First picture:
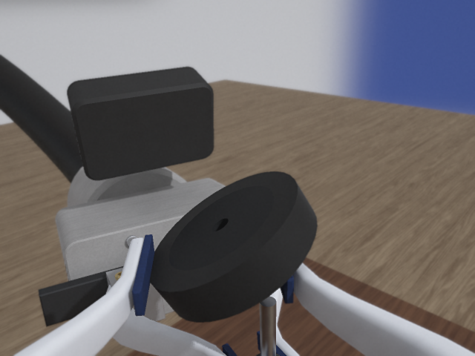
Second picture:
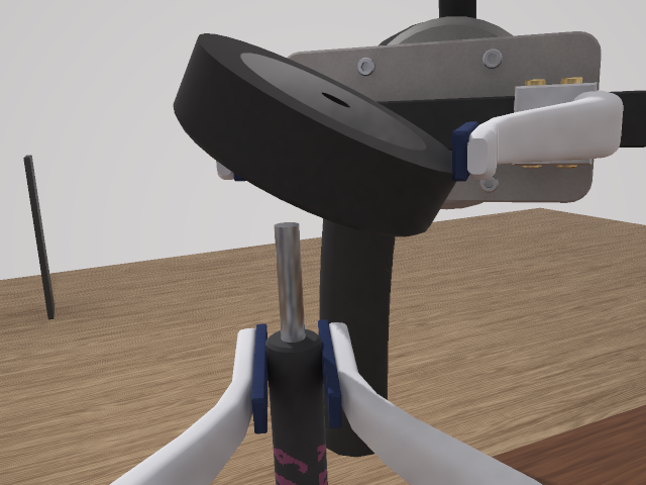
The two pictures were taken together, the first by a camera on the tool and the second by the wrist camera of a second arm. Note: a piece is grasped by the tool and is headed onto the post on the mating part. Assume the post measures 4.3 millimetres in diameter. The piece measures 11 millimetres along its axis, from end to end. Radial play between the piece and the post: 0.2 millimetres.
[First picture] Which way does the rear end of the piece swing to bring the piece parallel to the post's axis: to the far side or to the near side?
Far side
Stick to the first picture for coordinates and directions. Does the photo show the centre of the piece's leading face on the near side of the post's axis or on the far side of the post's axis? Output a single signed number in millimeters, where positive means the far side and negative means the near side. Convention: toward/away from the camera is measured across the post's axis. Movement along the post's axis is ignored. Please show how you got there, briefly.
The first picture: leading end at x=242, y=255, post at x=267, y=301
The second picture: leading end at x=305, y=163, post at x=286, y=224
Let g be the gap along the axis, d the offset away from the first picture's camera, and s the offset to the right in the first picture
s ≈ -6.1 mm
In the first picture it looks 10.9 mm out along the axis: 0.79 g + 0.61 d + 0.02 s = 10.9
In the second picture it looks 9.3 mm out along the axis: 0.98 g - 0.18 d + 0.1 s = 9.3
Solving: g = 10.9 mm, d = 4.0 mm
Answer: 4.0
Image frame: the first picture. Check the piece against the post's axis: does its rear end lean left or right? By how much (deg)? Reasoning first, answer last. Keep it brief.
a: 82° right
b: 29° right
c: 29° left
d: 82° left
Leading end at x=242, y=255
10 mm back along its center line: x=221, y=226
If it were straight, that would be at x=241, y=220
The difference has a component of 20.2 px left
At about 4.1 px/mm, that's 20.2 / 4.1 = 4.9 mm
Its rear end leans asin(4.9 / 10) = 29° that way, so its leading end points right
Answer: c
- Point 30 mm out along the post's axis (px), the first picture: x=267, y=192
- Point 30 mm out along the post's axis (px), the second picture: x=275, y=36
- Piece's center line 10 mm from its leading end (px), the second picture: x=334, y=103
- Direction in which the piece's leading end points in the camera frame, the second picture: [-0.43, 0.83, 0.37]
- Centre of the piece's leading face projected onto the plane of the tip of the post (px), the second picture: x=309, y=232
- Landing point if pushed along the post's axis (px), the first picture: x=243, y=291
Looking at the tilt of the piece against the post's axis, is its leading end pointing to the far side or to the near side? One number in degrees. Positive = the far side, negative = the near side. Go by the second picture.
12
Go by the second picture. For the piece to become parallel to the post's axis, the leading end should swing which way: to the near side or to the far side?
Near side
